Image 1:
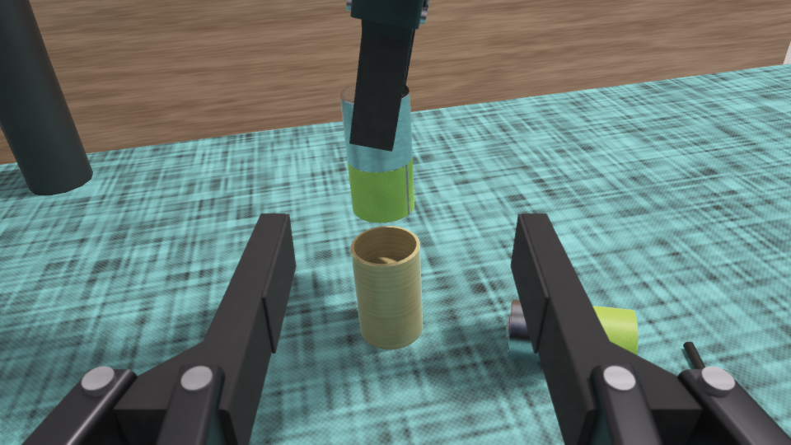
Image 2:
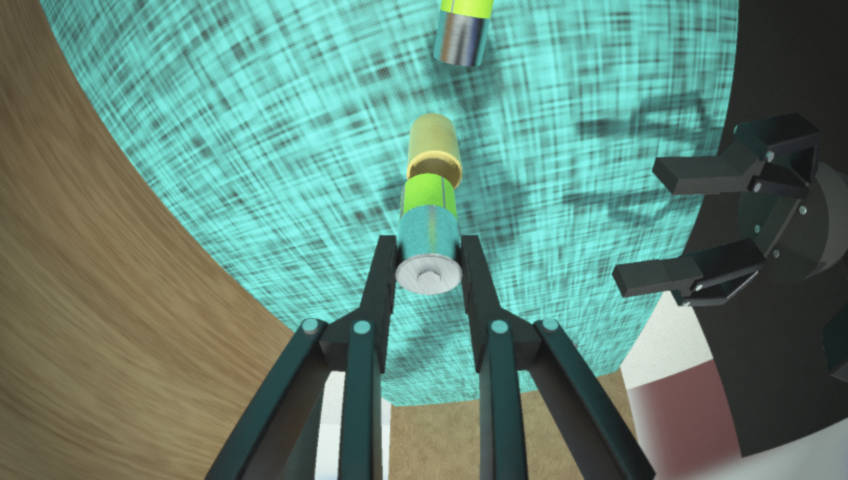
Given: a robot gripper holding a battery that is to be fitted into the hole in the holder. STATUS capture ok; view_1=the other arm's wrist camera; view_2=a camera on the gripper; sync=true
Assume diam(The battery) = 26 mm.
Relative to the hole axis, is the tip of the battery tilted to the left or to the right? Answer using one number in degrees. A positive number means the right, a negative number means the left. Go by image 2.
0
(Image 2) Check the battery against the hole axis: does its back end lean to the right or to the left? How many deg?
0°
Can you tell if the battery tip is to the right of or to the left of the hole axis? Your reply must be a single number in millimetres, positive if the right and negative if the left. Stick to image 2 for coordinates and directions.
-3.8
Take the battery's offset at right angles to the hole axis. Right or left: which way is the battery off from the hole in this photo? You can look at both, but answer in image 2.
It's off to the left.
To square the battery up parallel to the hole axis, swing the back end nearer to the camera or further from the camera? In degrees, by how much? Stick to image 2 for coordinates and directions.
0°
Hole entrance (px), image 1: (385, 244)
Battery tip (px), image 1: (383, 206)
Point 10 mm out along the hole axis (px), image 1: (383, 225)
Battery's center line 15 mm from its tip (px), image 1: (381, 175)
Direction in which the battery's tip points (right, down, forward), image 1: [0.05, 0.84, 0.55]
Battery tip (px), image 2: (427, 194)
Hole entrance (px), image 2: (434, 175)
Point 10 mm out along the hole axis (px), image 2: (435, 186)
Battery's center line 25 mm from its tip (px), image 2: (428, 230)
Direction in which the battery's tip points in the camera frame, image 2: [0.00, -0.72, 0.69]
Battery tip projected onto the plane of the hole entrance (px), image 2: (427, 175)
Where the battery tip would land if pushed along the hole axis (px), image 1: (386, 239)
